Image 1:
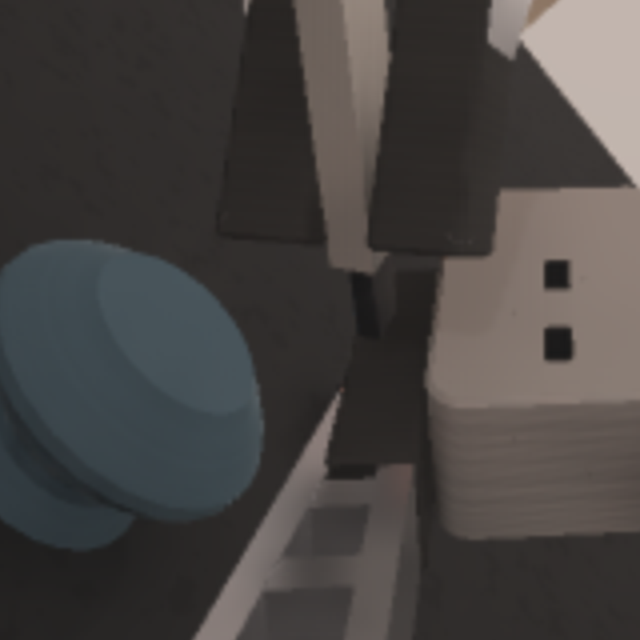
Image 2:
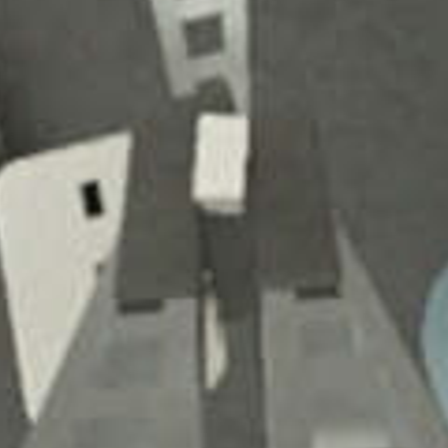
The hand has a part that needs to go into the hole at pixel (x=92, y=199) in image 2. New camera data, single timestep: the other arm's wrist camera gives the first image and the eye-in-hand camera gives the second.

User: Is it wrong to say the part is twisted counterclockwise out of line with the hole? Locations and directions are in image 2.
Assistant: Yes

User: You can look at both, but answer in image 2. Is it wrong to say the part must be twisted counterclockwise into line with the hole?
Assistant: No

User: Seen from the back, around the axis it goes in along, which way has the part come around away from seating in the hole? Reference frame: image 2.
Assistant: Clockwise

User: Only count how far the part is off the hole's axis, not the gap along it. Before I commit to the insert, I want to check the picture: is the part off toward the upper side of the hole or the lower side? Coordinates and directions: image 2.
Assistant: It's off toward the upper side in the picture.

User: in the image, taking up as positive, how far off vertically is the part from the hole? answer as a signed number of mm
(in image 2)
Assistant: +1.5 mm

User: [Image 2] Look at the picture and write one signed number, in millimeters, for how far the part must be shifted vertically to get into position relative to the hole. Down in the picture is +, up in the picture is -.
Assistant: +1.5 mm

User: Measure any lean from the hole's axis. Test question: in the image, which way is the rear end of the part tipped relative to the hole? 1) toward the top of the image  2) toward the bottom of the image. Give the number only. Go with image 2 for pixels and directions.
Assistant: 1

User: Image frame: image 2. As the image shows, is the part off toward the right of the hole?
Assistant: Yes

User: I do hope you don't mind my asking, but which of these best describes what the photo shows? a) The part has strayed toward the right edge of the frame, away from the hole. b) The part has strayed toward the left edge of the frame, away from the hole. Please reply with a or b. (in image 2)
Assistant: a

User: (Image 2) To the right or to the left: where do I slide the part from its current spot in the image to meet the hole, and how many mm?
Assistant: To the left, 16.2 mm
